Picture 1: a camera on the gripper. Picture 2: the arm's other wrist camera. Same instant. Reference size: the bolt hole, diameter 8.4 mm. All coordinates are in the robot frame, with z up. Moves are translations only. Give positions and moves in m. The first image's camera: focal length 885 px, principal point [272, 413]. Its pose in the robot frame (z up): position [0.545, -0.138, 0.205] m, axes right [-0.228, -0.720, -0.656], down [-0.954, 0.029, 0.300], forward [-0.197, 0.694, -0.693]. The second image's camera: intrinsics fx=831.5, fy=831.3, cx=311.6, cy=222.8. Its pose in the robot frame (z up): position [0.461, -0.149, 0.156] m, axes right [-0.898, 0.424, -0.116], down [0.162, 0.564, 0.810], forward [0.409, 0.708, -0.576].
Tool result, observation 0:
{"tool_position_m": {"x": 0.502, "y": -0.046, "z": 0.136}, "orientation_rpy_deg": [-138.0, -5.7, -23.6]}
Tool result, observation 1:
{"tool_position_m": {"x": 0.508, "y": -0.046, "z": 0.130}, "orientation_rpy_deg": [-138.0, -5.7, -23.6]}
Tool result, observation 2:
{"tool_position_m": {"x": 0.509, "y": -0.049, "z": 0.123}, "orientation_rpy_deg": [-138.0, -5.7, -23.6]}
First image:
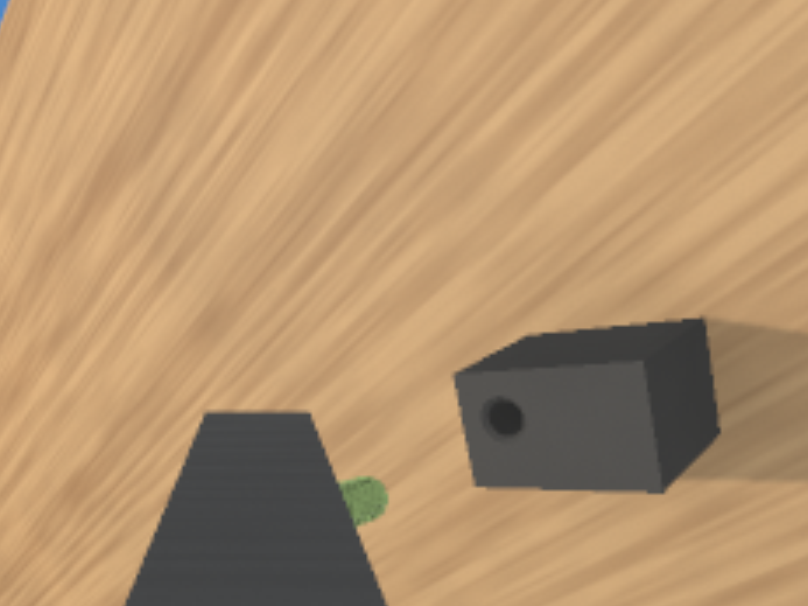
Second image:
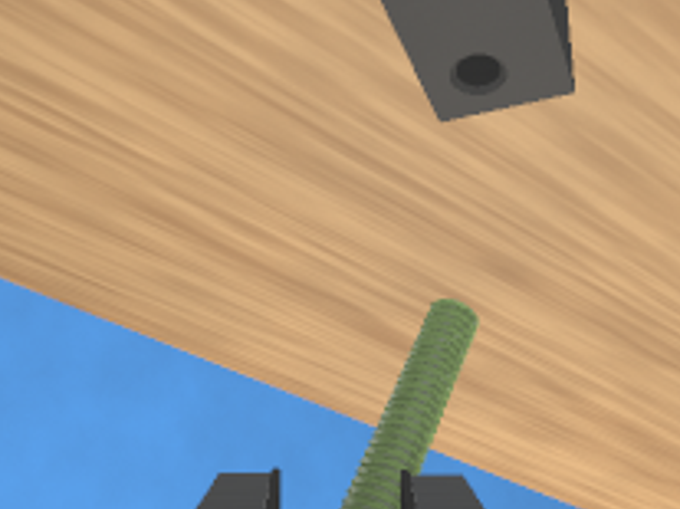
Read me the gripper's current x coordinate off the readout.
0.509
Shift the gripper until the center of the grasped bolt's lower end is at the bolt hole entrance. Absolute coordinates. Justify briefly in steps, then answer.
Now at {"x": 0.509, "y": -0.049, "z": 0.123}
Move by {"x": -0.003, "y": 0.003, "z": -0.054}
x: 0.509 - 0.003 = 0.506
y: -0.049 + 0.003 = -0.046
z: 0.123 - 0.054 = 0.069
=> {"x": 0.506, "y": -0.046, "z": 0.069}
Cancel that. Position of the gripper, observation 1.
{"x": 0.508, "y": -0.046, "z": 0.130}
